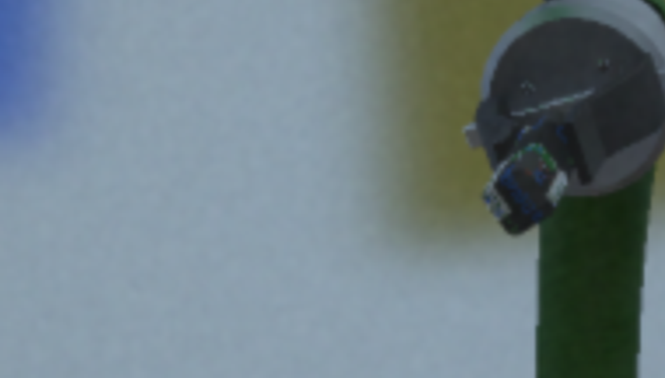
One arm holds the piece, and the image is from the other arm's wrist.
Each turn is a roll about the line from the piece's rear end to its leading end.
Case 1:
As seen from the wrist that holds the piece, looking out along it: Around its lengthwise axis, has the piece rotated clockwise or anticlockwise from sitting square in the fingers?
clockwise

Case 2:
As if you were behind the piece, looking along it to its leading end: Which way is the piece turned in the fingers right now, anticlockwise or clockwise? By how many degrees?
18° clockwise

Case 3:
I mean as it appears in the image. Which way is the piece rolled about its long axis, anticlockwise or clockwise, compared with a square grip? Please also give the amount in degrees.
18° anticlockwise

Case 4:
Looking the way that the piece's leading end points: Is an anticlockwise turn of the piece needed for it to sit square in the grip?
yes
